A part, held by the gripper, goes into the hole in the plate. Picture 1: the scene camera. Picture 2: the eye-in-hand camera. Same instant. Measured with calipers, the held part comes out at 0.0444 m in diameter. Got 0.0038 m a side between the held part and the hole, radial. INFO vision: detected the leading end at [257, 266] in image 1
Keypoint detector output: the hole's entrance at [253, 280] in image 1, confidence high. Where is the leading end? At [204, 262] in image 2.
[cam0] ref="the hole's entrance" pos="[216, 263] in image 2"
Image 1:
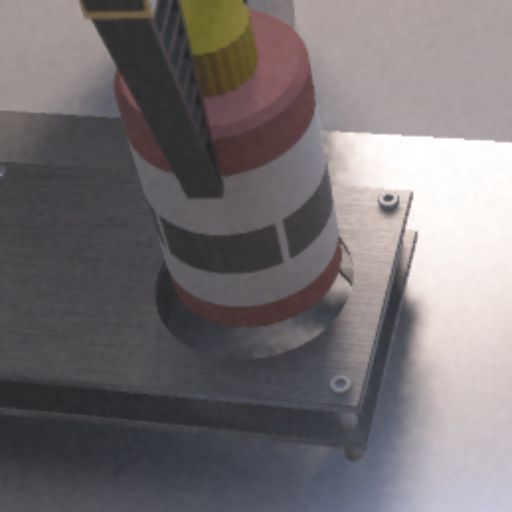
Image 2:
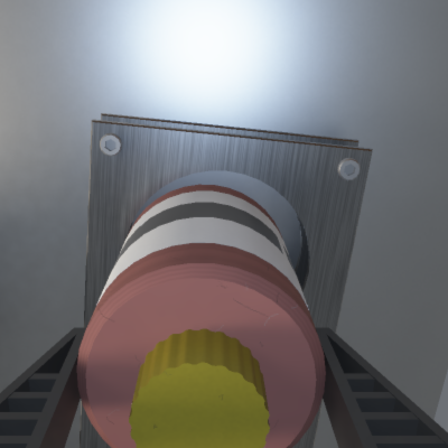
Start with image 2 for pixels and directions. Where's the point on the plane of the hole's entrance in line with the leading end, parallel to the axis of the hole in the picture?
[204, 260]
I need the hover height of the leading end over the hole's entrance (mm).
2 mm
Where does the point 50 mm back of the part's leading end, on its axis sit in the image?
[202, 344]
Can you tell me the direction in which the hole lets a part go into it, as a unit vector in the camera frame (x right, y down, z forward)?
[0.01, -0.36, 0.93]
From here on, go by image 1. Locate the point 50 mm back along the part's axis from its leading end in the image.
[222, 120]
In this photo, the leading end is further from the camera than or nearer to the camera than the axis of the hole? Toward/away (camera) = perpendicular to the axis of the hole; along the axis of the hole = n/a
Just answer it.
Further
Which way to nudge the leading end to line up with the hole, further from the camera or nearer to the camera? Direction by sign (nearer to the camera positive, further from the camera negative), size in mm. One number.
3
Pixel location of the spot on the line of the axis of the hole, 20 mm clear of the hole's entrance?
[240, 227]
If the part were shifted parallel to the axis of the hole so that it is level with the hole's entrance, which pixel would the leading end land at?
[259, 271]
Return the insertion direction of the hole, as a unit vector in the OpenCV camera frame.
[0.09, 0.56, 0.82]
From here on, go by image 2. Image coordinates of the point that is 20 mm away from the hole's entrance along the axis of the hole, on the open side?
[217, 290]
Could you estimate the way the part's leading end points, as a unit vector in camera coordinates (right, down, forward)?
[0.02, -0.35, 0.94]
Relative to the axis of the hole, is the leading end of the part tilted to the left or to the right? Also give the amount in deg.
Right, 0.5 degrees
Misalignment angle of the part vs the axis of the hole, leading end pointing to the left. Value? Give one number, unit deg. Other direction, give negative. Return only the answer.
-0.5
